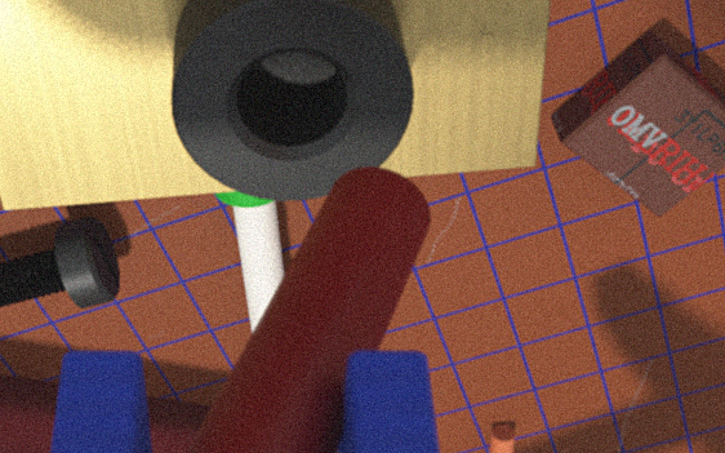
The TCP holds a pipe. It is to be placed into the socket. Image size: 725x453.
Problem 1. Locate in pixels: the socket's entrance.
[292, 106]
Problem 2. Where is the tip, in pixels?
[378, 211]
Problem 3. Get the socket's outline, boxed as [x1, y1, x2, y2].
[237, 57, 347, 152]
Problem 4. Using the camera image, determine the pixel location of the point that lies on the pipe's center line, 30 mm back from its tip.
[286, 403]
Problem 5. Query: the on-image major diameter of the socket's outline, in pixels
111 px
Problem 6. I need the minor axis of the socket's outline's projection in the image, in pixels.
93 px
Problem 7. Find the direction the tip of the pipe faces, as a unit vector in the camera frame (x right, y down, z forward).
[0.36, -0.59, 0.72]
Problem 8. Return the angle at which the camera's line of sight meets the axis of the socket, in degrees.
33°
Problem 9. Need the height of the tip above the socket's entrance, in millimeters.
23.7 mm
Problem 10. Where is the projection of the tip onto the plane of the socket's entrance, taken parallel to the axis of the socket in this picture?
[358, 92]
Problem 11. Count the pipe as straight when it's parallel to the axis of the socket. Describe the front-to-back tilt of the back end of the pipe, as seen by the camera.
Leaning toward the camera
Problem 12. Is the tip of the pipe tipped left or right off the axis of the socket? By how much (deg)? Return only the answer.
Right, 21°
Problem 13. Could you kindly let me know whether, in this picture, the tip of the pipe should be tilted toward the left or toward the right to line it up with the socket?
The tip should be tilted toward the left.
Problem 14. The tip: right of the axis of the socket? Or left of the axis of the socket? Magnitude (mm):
Right, 8.2 mm
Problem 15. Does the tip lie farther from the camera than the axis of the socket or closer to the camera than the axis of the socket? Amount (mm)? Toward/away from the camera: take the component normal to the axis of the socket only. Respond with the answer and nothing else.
Closer, 0.7 mm
